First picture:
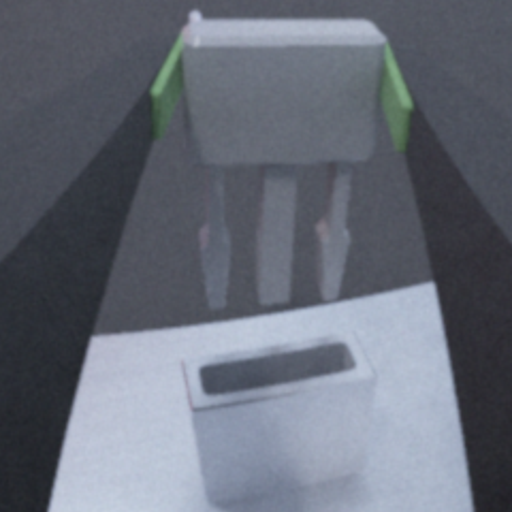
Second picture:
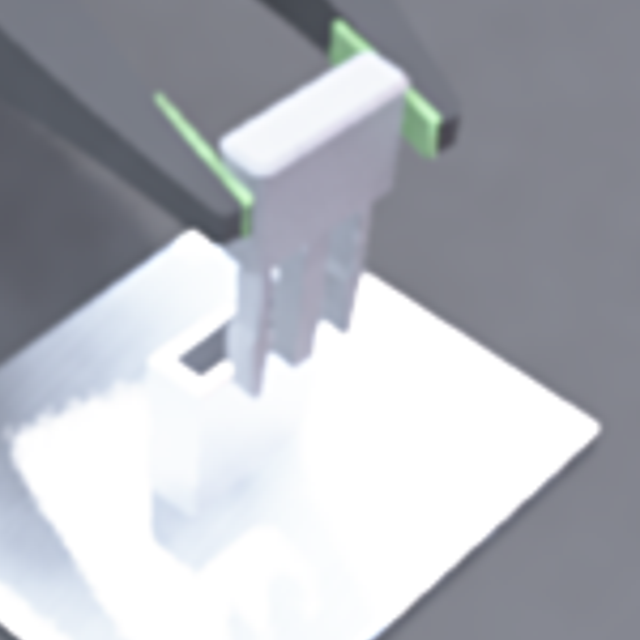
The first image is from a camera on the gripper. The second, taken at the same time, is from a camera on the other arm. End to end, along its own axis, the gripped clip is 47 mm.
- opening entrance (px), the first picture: [277, 369]
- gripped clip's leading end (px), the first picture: [272, 294]
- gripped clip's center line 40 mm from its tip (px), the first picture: [282, 76]
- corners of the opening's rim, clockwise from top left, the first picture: [196, 366], [345, 340], [359, 368], [203, 397]
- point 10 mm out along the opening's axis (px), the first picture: [277, 326]
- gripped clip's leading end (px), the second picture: [292, 356]
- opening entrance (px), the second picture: [238, 330]
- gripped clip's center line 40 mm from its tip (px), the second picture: [312, 150]
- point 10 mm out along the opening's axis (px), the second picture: [243, 283]
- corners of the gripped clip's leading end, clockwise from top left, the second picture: [228, 380], [328, 311], [354, 332], [253, 402]
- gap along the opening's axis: 5 mm
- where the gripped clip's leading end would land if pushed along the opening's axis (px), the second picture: [288, 379]
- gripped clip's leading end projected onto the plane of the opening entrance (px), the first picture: [272, 315]

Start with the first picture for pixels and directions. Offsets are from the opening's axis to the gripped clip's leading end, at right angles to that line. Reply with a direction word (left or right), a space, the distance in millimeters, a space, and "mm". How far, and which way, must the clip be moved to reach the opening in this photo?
right 1 mm

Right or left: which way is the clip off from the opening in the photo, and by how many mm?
Left, 1 mm

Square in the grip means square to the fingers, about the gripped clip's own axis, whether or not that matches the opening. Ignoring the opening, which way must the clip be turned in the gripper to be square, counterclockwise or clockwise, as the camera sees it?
It must be turned clockwise in the gripper.

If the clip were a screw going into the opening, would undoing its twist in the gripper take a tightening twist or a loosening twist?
It would take a tightening twist of 10 degrees.

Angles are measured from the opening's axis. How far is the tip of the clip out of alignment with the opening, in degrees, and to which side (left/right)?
3 degrees, left

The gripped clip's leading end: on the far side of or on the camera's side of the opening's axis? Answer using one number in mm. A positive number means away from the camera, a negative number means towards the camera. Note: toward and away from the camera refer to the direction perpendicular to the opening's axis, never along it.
13

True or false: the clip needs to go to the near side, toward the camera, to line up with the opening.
True

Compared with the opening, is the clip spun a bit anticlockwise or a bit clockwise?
clockwise

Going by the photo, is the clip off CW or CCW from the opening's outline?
It's off 5° CW.

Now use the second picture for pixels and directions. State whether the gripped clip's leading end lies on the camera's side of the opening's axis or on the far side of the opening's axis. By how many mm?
camera's side, 9 mm

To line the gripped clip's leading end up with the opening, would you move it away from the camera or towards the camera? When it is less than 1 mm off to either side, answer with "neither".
away

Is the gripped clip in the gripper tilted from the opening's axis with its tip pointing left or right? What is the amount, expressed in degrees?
right, 1°
